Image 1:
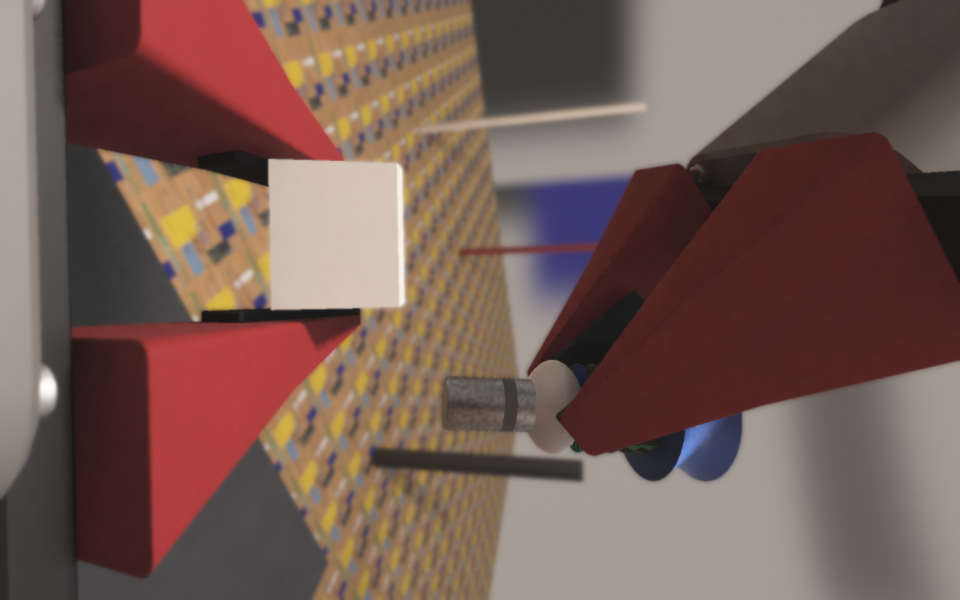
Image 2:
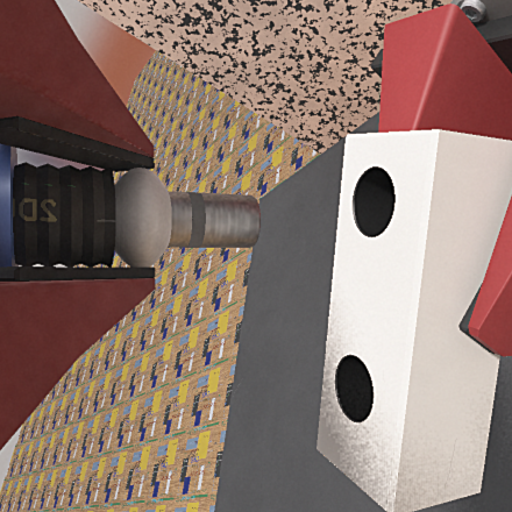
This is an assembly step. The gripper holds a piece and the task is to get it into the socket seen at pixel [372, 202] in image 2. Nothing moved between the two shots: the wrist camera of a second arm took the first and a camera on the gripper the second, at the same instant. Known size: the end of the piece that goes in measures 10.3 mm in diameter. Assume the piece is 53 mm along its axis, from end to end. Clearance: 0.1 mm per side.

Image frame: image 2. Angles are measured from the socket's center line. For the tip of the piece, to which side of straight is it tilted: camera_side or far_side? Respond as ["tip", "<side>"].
["tip", "camera_side"]
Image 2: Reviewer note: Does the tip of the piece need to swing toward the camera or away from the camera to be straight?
The tip needs to swing 5° away from the camera.
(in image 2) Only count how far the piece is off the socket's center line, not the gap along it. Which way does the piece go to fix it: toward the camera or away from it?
Toward the camera, 29 mm.
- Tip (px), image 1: (444, 402)
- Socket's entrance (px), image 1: (403, 249)
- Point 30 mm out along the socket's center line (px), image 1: (568, 249)
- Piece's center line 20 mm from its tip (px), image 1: (545, 406)
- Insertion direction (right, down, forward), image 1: [-0.99, 0.02, -0.16]
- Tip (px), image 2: (251, 221)
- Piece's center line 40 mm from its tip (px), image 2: (25, 215)
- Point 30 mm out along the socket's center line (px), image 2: (185, 190)
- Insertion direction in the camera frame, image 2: [0.88, -0.01, 0.48]
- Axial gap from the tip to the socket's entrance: 0.7 cm
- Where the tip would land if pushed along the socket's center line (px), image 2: (284, 222)
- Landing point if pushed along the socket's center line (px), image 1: (406, 404)
